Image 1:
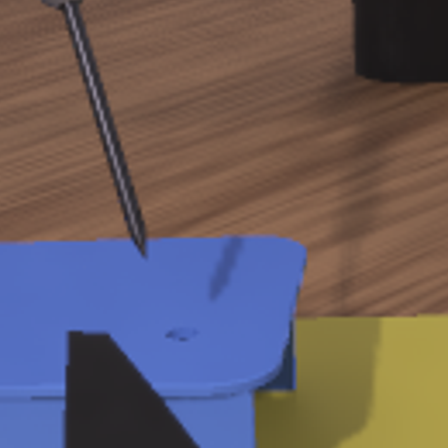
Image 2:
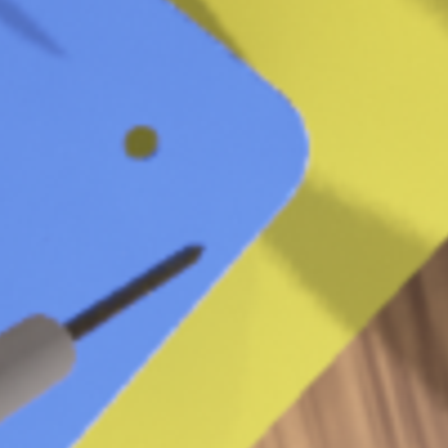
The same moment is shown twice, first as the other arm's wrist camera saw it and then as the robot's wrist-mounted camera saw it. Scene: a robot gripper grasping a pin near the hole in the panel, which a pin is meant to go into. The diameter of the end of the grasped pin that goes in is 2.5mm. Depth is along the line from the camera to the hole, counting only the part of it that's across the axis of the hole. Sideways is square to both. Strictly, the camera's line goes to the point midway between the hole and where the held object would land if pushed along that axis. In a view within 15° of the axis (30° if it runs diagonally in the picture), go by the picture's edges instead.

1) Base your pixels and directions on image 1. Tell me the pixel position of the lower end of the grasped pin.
(146, 259)

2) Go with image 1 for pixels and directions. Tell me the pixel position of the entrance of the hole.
(182, 333)

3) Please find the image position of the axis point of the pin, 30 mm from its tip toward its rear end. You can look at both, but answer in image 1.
(86, 62)

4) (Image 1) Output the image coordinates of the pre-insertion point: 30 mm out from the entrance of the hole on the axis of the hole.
(168, 137)

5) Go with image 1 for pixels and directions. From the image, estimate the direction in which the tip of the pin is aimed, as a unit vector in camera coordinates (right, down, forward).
[0.28, 0.95, -0.12]

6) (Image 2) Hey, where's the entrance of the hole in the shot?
(141, 143)

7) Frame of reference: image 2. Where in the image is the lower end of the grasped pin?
(203, 246)

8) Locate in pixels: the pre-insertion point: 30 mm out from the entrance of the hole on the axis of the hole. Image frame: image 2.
(163, 217)

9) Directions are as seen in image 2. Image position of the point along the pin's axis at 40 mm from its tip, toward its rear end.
(47, 346)

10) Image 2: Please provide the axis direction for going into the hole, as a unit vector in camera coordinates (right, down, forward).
[0.01, -0.50, 0.87]

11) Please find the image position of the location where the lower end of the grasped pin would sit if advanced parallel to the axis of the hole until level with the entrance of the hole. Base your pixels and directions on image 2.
(190, 207)

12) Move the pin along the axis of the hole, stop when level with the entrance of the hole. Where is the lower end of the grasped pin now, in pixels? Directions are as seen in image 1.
(153, 359)

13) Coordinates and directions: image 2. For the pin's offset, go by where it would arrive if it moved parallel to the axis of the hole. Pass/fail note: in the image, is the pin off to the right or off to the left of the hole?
Off to the right

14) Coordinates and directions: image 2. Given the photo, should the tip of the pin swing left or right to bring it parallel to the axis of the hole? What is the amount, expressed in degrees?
Left, 28 deg

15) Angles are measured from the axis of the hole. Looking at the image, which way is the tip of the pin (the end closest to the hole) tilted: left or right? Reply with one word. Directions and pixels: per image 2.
right

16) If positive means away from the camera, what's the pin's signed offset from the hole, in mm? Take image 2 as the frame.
+10 mm

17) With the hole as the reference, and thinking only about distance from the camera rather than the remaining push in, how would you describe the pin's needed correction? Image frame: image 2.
Closer to the camera

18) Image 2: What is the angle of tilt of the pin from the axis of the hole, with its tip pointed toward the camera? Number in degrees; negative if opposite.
-14

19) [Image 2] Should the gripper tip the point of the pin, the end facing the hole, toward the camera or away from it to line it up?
Toward the camera
